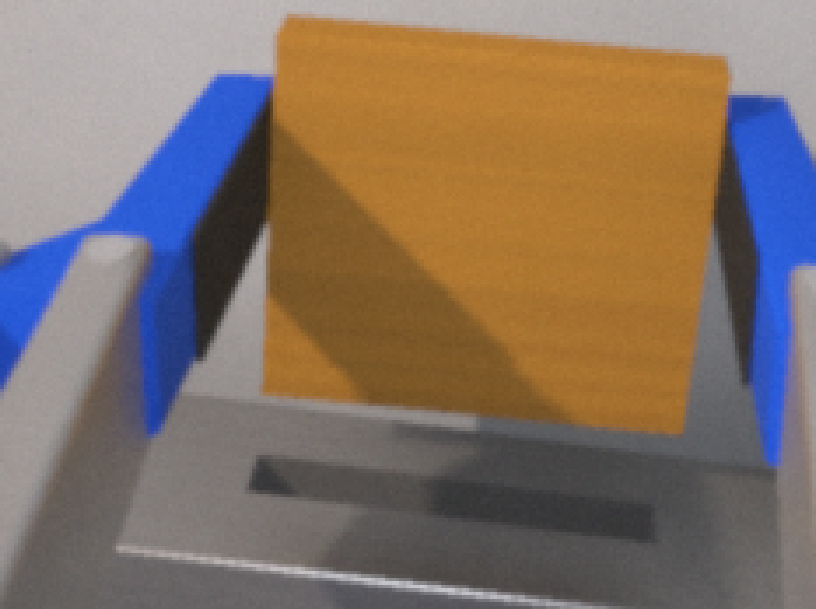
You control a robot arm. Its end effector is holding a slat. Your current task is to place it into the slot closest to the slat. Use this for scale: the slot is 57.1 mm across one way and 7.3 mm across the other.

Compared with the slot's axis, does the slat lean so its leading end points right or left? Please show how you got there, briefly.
Leading end at (474, 399)
50 mm back along its center line: (504, 58)
If it were straight, that would be at (524, 63)
The difference has a component of 20.9 px left
At about 7.96 px/mm, that's 20.9 / 7.96 = 2.6 mm
Its back end leans asin(2.6 / 50) = 3° that way, so its leading end points right
Answer: Right

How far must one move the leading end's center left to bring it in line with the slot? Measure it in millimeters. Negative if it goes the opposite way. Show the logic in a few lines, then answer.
Leading end at (474, 399), slot at (454, 498)
Gap along the axis ≈ 17.4 mm
Pushed straight in, it lands at (458, 505)
Its miss has a component of 4.3 px right
Scale that way ≈ 7.16 px/mm
Offset = 4.3 / 7.16 = 0.6 mm
Answer: 0.6
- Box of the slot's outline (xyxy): [245, 453, 657, 544]
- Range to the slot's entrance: 20.1 cm
